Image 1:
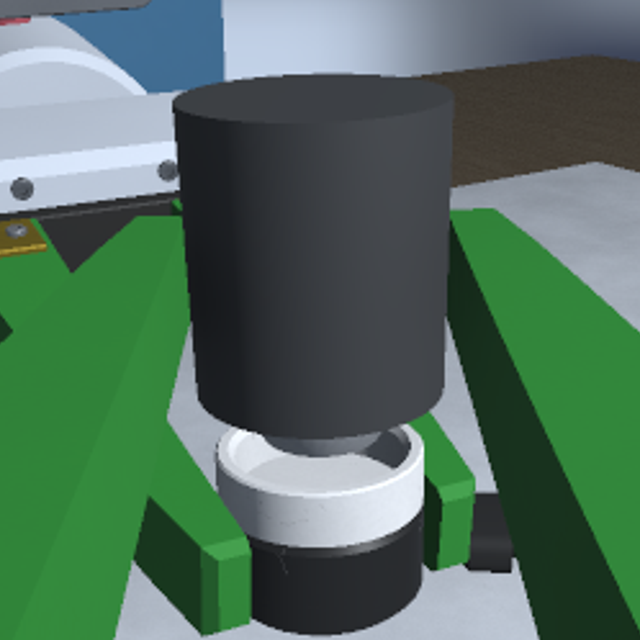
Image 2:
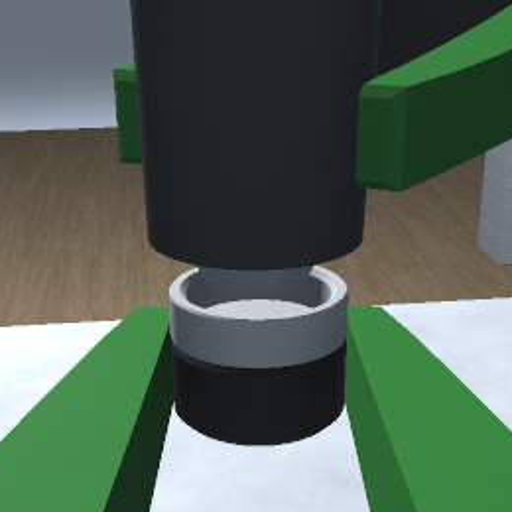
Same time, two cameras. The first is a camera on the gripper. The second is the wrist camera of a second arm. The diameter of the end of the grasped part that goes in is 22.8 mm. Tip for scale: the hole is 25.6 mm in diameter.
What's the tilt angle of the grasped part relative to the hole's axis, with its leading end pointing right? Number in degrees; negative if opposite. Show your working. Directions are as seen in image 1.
Leading end at (321, 431)
50 mm back along its center line: (312, 98)
If it were straight, that would be at (314, 98)
The difference has a component of 1.3 px left
At about 7.31 px/mm, that's 1.3 / 7.31 = 0.2 mm
Its rear end leans asin(0.2 / 50) = 0° that way
=> 0
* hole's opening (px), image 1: (319, 444)
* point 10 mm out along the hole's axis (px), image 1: (317, 383)
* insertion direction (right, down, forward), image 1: [0.02, 0.94, 0.33]
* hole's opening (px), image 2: (258, 286)
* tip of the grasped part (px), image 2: (255, 275)
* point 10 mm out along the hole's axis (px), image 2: (258, 231)
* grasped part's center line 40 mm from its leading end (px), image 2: (254, 32)
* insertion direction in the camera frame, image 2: [0.01, 0.90, 0.43]
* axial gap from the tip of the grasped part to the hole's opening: 2.0 mm
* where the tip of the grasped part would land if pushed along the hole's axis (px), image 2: (255, 286)
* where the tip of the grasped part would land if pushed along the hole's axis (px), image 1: (321, 443)
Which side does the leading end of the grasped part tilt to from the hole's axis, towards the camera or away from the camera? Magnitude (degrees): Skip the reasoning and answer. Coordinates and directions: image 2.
0 deg
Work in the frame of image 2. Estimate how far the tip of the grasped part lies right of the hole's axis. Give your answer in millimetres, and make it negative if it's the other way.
-0.5
